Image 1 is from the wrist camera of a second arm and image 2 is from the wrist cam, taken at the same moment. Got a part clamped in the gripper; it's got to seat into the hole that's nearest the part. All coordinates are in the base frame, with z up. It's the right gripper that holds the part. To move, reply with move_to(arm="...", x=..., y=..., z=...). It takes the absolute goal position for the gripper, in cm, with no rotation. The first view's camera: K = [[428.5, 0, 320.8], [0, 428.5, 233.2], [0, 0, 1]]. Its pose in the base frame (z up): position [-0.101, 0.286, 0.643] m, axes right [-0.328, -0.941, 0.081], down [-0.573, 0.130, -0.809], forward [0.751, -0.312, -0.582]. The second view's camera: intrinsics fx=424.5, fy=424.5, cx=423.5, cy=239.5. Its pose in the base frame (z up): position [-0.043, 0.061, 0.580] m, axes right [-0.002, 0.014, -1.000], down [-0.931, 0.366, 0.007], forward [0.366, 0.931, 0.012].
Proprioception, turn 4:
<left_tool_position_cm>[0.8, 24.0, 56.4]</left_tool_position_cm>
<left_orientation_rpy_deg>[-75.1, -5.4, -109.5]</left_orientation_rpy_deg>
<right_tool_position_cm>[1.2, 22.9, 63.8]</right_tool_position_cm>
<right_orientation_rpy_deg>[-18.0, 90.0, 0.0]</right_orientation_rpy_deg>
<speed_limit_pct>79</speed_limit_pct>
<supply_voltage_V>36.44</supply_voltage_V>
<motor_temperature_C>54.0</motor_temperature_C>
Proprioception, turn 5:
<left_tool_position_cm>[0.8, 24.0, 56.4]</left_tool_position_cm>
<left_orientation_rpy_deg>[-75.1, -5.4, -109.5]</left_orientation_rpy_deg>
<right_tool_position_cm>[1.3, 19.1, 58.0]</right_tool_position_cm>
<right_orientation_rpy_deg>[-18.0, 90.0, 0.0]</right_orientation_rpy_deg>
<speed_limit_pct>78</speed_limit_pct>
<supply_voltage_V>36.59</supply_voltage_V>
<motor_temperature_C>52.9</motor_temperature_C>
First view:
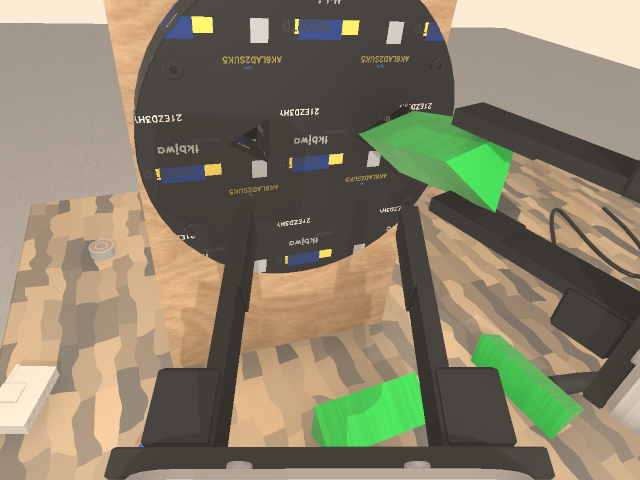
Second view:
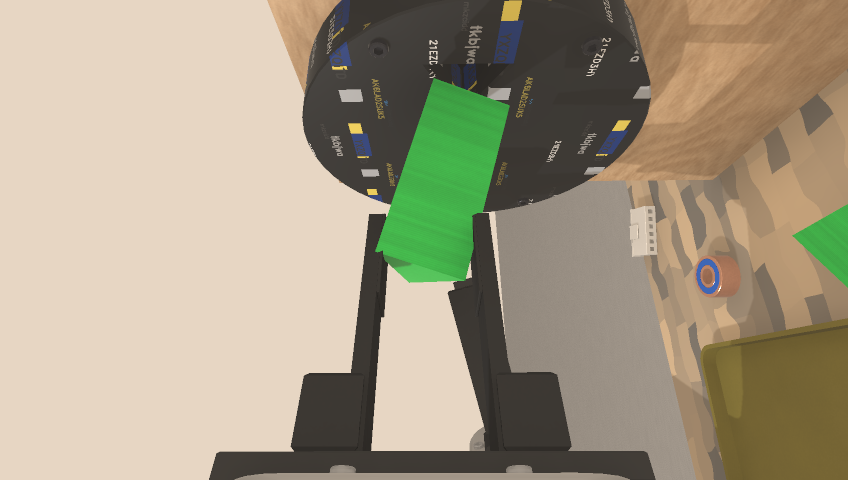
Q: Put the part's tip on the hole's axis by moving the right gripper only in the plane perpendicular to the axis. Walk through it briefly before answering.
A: Now at [1.3, 19.1, 58.0]
Move by [0.0, -0.3, 0.0]
x: 1.3 + 0.0 = 1.3
y: 19.1 - 0.3 = 18.8
z: 58.0 + 0.0 = 58.0
Answer: move_to(arm="right", x=1.3, y=18.8, z=58.0)
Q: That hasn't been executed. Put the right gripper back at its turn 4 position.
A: move_to(arm="right", x=1.2, y=22.9, z=63.8)
